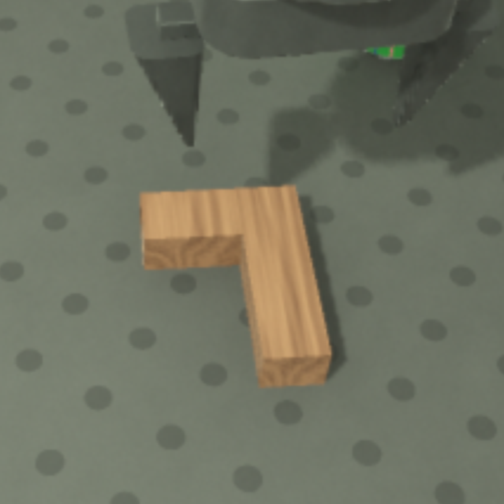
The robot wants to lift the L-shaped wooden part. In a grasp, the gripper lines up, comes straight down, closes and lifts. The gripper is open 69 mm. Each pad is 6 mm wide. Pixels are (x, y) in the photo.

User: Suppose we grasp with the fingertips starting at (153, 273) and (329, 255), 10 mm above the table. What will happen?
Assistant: It's held firmly, and lifts cleanly.
